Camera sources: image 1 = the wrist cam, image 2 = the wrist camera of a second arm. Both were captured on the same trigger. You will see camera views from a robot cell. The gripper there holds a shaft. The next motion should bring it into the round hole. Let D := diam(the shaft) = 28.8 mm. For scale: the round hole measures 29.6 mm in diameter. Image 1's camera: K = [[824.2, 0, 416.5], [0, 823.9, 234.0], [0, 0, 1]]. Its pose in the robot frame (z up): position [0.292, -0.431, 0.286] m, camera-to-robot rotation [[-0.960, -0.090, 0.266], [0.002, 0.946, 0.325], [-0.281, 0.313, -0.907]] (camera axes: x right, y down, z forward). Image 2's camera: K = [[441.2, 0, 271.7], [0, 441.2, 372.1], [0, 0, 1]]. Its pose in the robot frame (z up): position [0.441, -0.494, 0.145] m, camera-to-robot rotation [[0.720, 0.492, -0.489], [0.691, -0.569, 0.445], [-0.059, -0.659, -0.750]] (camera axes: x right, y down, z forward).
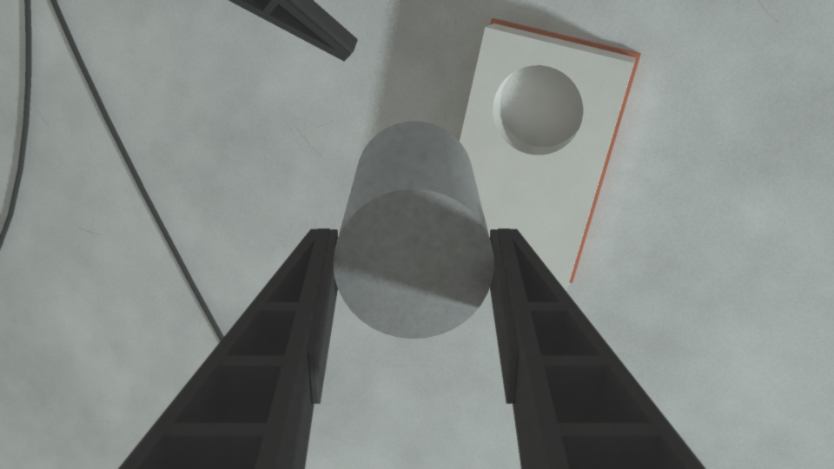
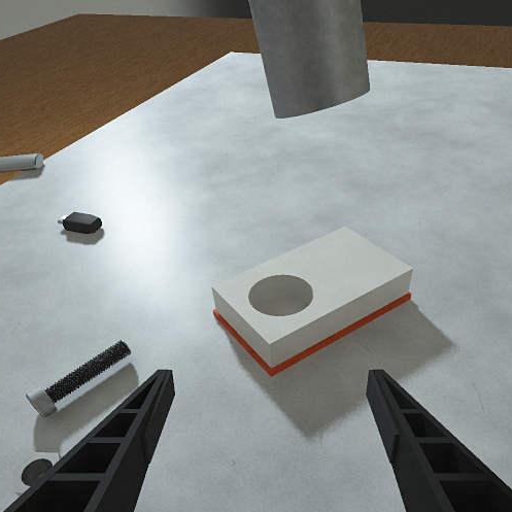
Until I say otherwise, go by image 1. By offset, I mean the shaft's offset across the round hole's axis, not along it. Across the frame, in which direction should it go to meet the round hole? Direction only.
right

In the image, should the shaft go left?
No

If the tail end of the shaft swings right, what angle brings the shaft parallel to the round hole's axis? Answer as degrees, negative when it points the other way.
-16

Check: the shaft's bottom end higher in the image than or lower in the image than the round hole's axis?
Lower

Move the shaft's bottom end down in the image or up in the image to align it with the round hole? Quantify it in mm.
Up, 3.6 mm

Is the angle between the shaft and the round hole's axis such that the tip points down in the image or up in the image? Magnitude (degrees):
0 deg

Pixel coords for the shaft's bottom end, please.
(414, 178)

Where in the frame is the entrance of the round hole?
(537, 110)

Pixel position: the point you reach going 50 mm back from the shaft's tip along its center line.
(413, 249)

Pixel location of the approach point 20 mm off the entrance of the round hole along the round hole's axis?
(527, 122)

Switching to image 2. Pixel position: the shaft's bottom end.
(321, 103)

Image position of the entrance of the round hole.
(280, 294)

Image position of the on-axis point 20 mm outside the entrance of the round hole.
(278, 256)

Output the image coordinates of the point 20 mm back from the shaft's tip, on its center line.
(307, 20)

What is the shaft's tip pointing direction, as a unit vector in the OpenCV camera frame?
[0.26, 0.77, 0.58]

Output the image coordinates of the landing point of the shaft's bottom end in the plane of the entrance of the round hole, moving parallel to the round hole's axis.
(317, 307)

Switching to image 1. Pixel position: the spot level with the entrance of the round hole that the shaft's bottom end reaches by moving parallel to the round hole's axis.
(482, 118)

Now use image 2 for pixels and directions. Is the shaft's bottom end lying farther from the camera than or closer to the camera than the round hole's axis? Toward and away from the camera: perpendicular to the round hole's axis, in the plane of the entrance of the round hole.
Closer

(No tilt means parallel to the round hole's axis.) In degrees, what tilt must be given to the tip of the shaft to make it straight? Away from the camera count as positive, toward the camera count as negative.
+11°

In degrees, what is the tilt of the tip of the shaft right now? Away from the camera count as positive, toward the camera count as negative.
-11°
